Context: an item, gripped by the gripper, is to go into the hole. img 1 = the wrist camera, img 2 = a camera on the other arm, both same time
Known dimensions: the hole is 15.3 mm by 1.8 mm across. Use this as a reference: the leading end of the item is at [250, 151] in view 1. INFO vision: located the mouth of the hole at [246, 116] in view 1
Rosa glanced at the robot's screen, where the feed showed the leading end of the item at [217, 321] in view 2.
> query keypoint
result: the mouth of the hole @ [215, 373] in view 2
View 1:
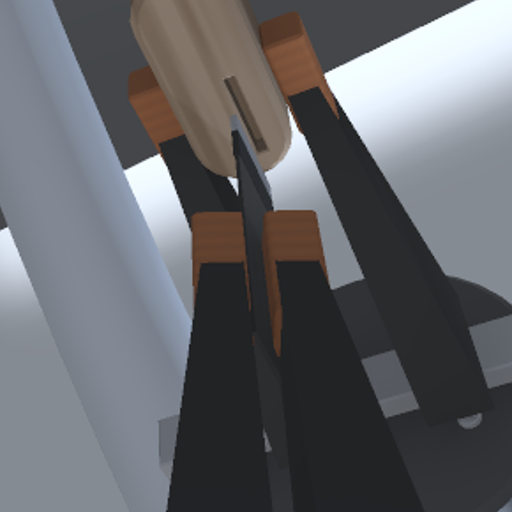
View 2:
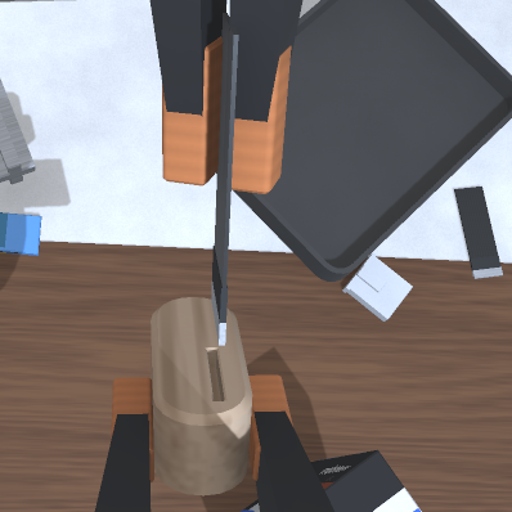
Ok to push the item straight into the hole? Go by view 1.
Yes. It's lined up and straight, so guide it straight in.

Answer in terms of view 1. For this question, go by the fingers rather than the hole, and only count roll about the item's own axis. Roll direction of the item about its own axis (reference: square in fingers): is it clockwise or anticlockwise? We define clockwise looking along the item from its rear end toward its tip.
Anticlockwise
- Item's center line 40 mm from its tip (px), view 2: [228, 65]
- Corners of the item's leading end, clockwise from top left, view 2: [211, 299], [217, 299], [225, 345], [218, 345]
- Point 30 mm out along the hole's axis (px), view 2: [222, 206]
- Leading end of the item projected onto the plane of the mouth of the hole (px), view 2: [215, 372]
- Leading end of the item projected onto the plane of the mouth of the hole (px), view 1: [246, 115]

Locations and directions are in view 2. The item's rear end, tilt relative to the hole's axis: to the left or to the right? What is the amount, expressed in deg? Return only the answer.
0.0 degrees
